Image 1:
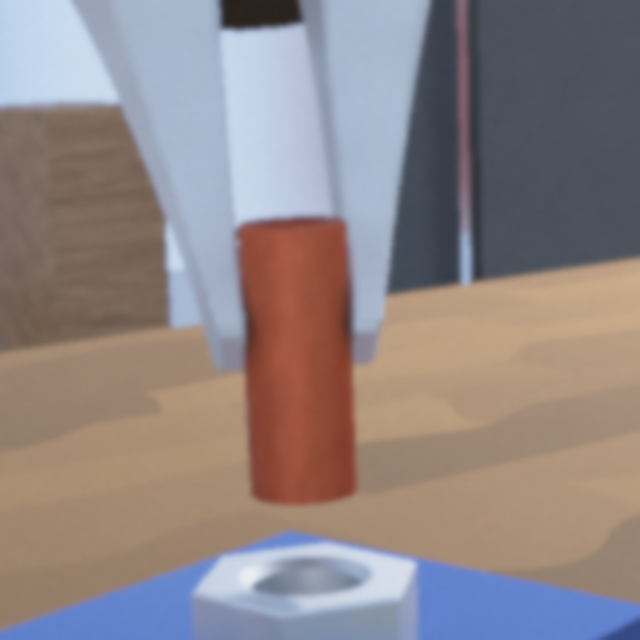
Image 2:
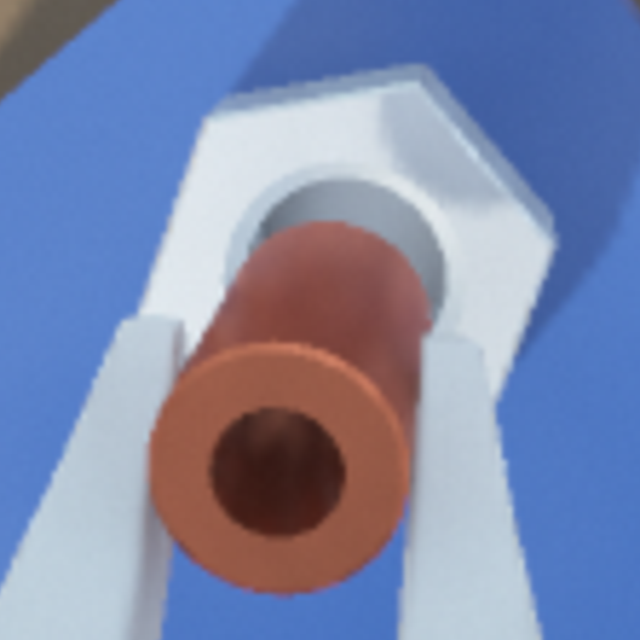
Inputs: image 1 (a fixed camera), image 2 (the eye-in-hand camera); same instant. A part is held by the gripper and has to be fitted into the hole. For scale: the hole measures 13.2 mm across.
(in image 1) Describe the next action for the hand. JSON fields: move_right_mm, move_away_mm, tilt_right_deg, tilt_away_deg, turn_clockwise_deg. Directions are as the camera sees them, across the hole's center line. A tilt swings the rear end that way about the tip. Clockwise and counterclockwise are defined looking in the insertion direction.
{"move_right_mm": -0.1, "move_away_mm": -0.4, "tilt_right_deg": 1, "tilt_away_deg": 0, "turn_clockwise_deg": 0}
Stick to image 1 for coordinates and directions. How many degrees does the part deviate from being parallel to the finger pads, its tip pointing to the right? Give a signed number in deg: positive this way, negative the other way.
+0.8
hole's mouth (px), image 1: (305, 575)
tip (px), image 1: (304, 491)
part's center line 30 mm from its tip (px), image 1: (292, 229)
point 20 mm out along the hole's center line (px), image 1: (300, 406)
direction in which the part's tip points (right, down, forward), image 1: [0.04, 0.98, 0.21]
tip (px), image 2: (327, 322)
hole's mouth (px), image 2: (344, 282)
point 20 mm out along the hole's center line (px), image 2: (315, 357)
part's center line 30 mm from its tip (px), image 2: (278, 467)
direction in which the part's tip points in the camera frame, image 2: [-0.01, -0.01, 1.00]
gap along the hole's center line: 10 mm
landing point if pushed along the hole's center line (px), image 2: (341, 287)
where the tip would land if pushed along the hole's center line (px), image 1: (307, 574)
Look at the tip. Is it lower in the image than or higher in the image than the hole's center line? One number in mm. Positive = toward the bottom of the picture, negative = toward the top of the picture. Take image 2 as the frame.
0
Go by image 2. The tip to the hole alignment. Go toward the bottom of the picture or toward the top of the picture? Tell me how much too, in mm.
0 mm
